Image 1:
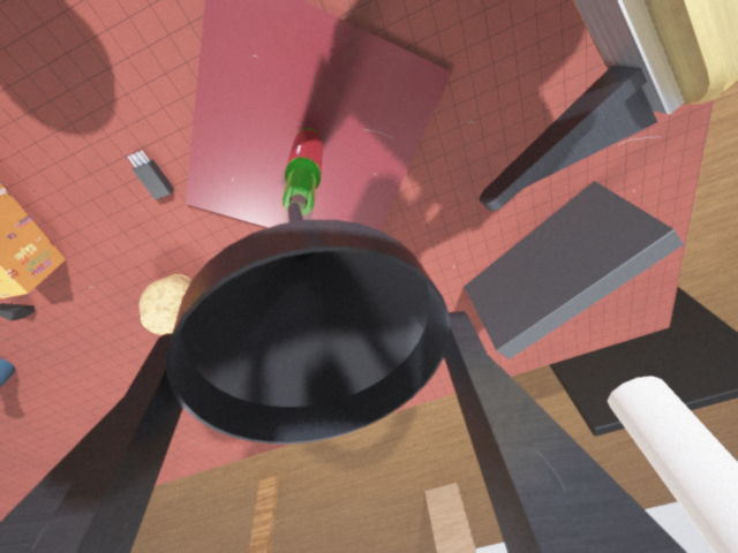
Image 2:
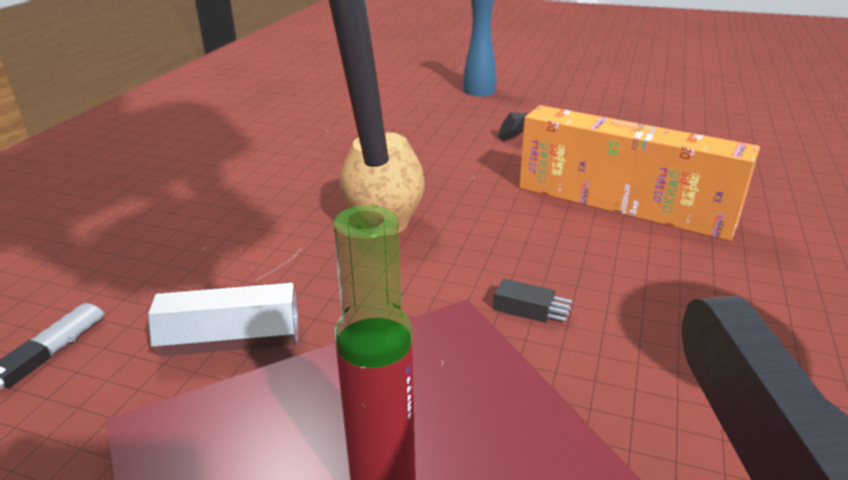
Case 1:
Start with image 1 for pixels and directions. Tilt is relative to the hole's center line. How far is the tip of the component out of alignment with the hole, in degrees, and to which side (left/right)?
9 degrees, left
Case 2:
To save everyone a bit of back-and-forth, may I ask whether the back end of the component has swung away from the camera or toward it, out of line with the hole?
Toward
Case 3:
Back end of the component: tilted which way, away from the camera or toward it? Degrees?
Toward the camera, 3°
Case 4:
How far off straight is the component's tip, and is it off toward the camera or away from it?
3°, away from the camera
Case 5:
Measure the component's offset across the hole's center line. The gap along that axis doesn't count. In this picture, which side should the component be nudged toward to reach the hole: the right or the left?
It should be nudged toward the right.
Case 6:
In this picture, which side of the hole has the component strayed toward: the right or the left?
It has strayed toward the left.
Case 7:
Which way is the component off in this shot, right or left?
It's off to the left.
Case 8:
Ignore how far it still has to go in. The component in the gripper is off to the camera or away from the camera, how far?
To the camera, 4 mm.
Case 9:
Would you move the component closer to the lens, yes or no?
No
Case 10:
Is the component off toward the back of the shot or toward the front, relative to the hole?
Toward the front
